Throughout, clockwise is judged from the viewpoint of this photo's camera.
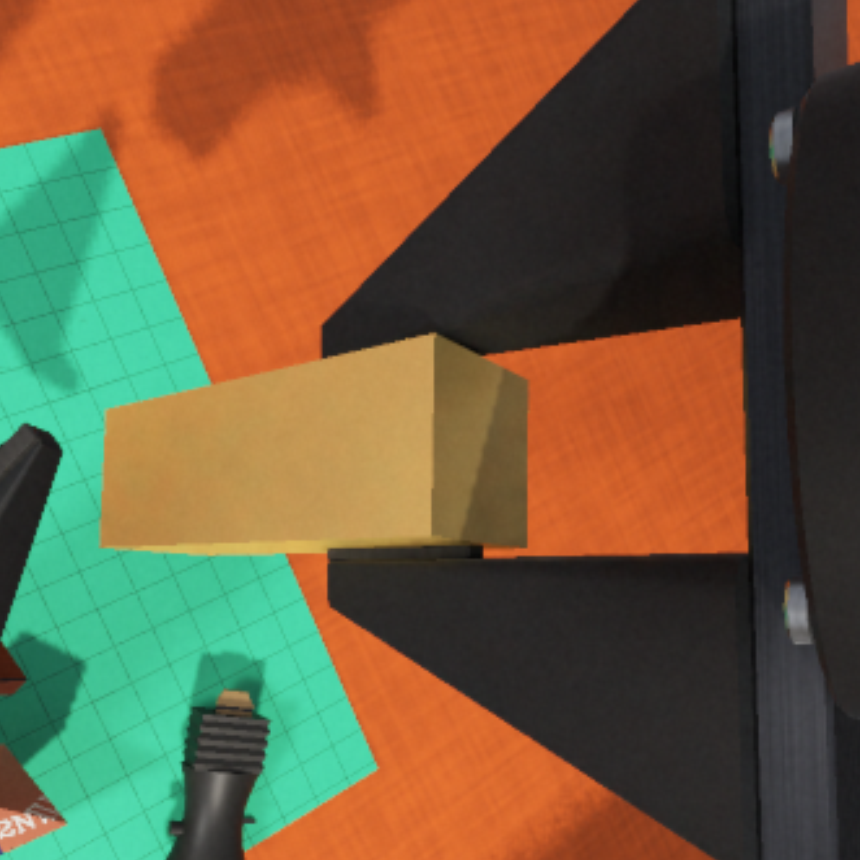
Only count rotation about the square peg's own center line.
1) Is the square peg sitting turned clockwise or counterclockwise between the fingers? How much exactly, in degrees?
Clockwise, 5°
